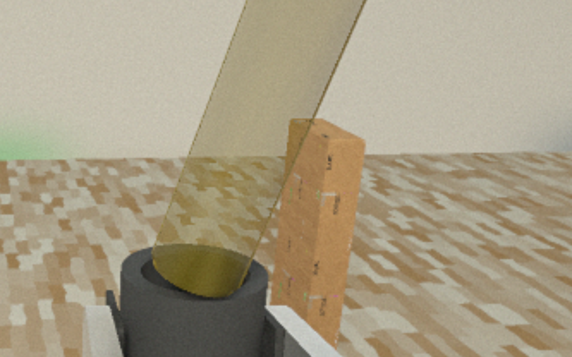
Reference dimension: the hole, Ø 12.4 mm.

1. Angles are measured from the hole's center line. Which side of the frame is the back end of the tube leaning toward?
Right
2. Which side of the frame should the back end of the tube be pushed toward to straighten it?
Left
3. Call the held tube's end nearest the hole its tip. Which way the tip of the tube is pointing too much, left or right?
It points too much to the left.
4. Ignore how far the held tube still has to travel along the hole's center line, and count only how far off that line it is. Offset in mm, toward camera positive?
4.6 mm
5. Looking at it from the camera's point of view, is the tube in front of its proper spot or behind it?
front
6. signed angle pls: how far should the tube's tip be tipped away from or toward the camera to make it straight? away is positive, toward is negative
-2.0°
